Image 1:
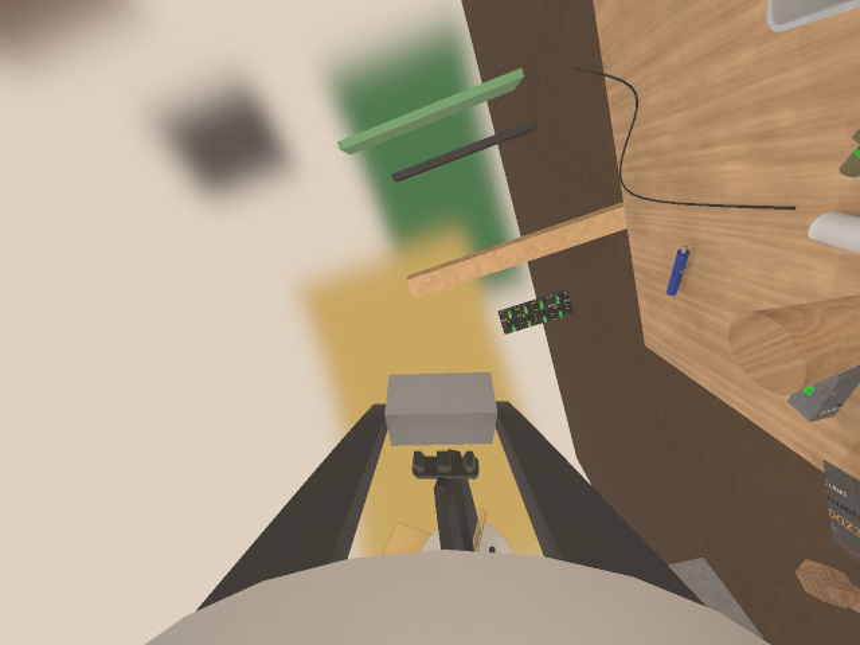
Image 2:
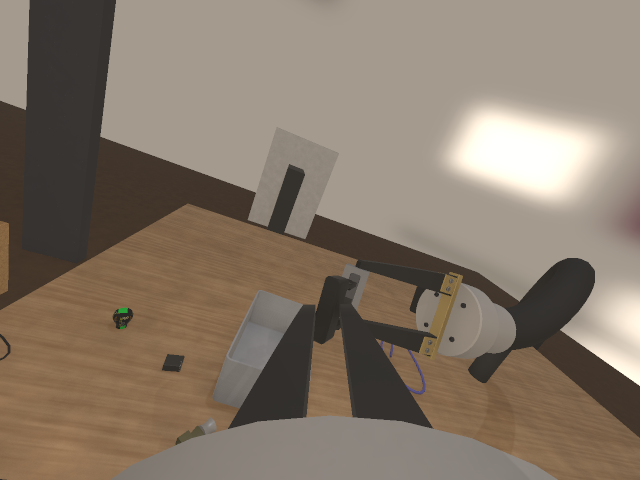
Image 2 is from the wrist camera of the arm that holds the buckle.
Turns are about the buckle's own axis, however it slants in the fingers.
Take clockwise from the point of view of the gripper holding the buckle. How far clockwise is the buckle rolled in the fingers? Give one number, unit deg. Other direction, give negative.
+18.5
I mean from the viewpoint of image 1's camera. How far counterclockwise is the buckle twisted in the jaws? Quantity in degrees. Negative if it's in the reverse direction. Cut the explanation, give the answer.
+18.5
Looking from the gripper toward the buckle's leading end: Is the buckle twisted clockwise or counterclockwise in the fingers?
Clockwise
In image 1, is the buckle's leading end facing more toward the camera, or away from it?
Toward
